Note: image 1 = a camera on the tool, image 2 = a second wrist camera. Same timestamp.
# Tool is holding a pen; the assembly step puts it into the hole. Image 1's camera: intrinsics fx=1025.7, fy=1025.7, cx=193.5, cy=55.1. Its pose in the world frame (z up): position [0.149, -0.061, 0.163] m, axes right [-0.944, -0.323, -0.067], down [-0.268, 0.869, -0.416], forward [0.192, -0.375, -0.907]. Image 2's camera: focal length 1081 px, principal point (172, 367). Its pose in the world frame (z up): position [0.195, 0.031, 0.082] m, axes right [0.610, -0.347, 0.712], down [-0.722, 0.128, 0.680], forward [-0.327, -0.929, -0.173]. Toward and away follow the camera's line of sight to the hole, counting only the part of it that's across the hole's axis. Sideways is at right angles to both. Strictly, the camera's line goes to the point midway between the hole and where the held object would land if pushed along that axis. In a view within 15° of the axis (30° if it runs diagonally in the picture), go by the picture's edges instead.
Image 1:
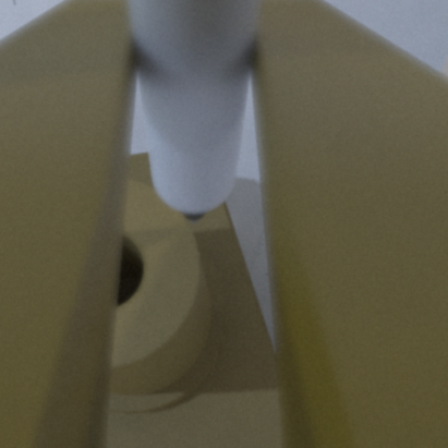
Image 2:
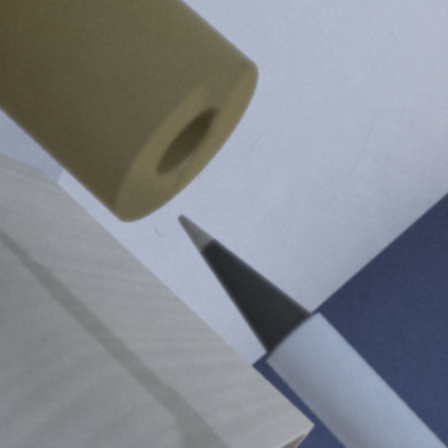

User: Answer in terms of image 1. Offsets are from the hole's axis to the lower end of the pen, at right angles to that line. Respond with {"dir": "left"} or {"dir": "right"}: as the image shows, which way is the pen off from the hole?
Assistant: {"dir": "right"}
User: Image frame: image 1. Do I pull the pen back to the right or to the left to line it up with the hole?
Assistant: left
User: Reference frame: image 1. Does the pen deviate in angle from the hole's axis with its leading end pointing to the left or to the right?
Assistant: left
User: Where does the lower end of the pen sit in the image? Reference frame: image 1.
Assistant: (194, 220)
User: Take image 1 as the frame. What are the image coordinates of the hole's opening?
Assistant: (103, 268)
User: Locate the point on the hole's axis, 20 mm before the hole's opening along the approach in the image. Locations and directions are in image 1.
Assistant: (73, 221)
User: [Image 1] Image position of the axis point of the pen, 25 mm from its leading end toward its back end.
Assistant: (194, 154)
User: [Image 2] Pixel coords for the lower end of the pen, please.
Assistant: (180, 216)
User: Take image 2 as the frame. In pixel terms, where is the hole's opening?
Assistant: (188, 144)
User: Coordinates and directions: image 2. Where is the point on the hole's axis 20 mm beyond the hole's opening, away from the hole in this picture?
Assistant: (325, 268)
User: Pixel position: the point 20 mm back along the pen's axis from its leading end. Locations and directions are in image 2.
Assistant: (296, 341)
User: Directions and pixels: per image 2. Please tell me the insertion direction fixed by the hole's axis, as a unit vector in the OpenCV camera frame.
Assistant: [-0.71, -0.68, 0.17]
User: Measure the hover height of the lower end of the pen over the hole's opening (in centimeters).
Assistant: 0.21 cm
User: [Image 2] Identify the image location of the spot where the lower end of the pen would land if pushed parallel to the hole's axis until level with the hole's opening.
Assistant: (167, 205)
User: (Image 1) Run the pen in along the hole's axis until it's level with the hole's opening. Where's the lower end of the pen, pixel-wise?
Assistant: (195, 225)
